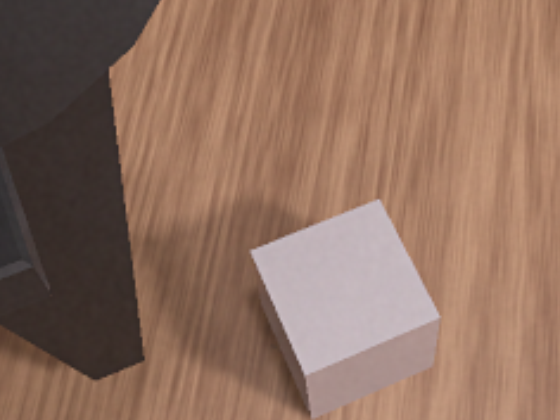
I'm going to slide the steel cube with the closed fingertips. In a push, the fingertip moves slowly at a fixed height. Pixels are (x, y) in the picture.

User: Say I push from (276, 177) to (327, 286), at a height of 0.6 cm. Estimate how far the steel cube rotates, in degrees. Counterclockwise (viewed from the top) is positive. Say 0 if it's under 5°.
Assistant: 0
